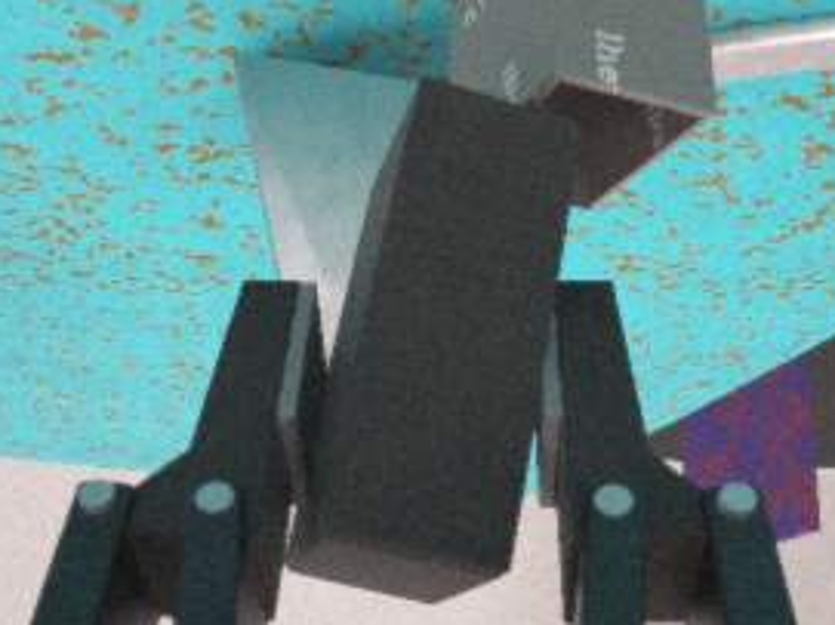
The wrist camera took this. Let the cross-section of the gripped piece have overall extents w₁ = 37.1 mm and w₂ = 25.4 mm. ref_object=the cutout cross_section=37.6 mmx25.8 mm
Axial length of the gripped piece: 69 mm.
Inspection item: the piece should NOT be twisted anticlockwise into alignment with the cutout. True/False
True

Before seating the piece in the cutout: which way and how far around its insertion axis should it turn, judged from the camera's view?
clockwise 8°

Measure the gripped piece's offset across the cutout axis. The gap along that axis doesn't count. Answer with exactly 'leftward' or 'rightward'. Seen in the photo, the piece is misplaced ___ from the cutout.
leftward

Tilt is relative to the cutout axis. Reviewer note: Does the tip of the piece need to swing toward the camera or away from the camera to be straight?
The tip needs to swing 4° toward the camera.

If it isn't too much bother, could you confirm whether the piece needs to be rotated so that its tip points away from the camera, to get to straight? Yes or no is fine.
No

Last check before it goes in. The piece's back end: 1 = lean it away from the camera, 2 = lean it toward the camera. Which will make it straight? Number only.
1

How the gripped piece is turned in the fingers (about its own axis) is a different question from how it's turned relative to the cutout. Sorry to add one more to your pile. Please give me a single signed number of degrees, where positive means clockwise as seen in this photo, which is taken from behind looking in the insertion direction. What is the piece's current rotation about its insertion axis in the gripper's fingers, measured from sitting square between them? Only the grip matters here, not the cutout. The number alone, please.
16

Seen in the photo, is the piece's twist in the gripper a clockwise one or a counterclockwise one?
It's a clockwise twist.

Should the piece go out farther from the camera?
Yes

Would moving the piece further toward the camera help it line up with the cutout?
No

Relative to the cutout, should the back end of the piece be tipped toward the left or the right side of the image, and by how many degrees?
Toward the right side, 10 degrees

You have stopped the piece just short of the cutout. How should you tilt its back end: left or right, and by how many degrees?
Right, 10°
